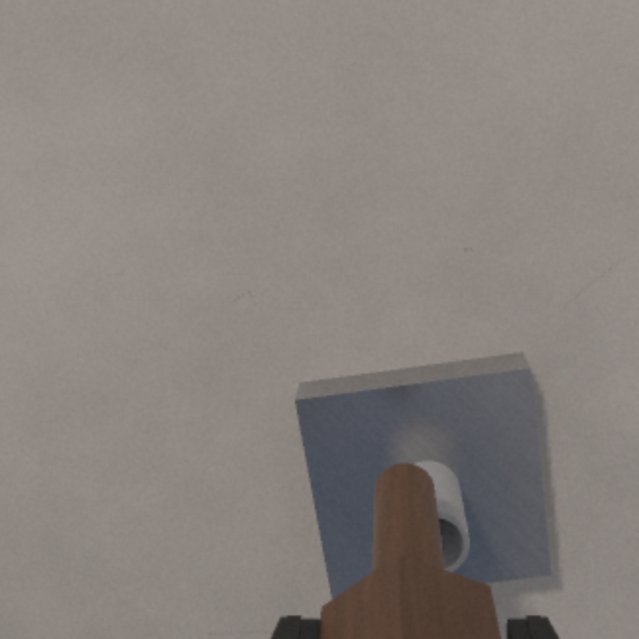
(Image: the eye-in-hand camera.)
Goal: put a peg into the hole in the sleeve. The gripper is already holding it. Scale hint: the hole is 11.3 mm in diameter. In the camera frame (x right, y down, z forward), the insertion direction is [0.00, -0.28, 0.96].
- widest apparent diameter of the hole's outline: 60 px
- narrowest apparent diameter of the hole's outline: 53 px
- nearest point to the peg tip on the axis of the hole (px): (435, 570)
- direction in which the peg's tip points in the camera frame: [0.00, -0.28, 0.96]
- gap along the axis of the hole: 8.5 mm
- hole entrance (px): (433, 544)
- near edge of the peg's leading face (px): (402, 463)
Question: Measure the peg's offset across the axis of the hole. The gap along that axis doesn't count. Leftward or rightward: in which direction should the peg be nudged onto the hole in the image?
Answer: Rightward
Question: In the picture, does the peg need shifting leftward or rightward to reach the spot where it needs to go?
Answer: It needs shifting rightward.
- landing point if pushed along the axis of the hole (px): (403, 468)
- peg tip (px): (404, 490)
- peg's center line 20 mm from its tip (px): (407, 555)
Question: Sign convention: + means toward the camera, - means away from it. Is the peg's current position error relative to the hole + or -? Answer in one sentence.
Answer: The error is +.
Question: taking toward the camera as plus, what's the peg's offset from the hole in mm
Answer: +16.0 mm
